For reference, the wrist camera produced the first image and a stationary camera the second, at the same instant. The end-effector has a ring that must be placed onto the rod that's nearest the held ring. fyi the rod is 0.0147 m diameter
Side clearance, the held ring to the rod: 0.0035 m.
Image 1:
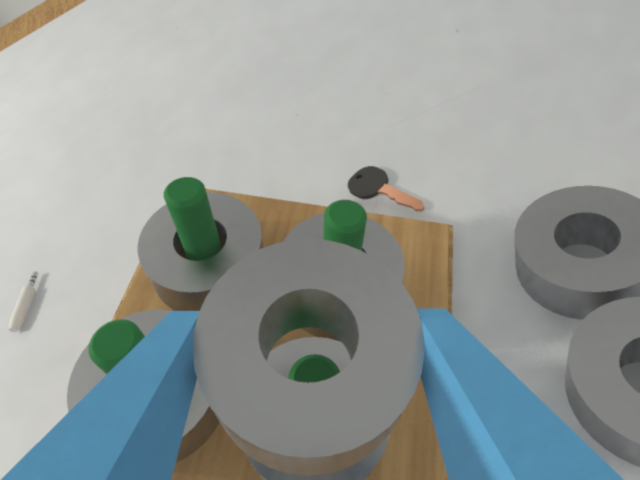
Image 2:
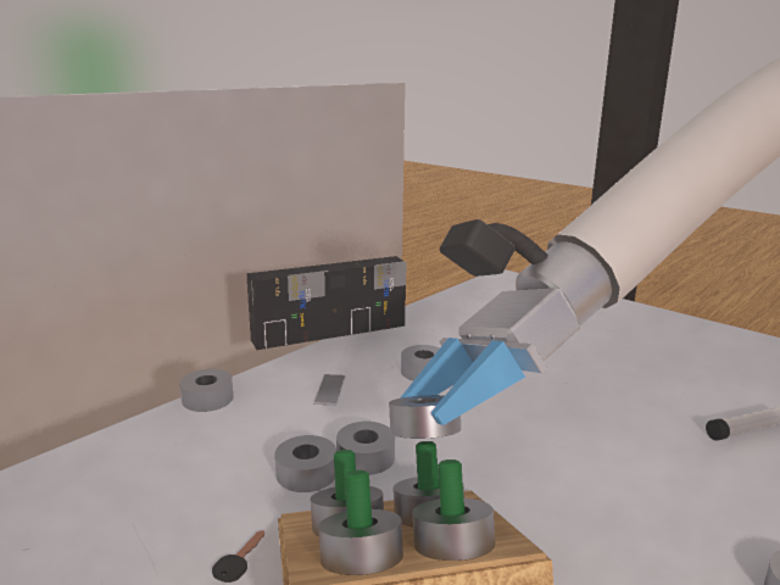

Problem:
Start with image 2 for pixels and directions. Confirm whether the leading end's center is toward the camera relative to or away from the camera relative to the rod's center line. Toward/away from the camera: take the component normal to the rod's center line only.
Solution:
Toward
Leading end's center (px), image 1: (308,367)
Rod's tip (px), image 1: (314,378)
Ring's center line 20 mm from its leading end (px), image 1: (308,334)
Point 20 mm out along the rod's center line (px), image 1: (315,349)
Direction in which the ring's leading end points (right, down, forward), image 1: [0.00, 0.57, 0.82]
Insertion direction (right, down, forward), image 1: [0.00, 0.58, 0.82]
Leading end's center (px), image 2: (426,430)
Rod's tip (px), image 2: (425,442)
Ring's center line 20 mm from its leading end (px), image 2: (424,402)
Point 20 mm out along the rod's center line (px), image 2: (423,414)
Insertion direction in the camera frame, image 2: [0.06, 1.00, -0.01]
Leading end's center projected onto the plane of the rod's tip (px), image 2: (426,443)
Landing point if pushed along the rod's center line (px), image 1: (309,378)

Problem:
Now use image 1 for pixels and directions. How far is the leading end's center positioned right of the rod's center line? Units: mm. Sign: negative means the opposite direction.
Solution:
-1.6

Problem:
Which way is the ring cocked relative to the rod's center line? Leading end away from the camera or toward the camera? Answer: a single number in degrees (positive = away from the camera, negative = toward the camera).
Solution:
0
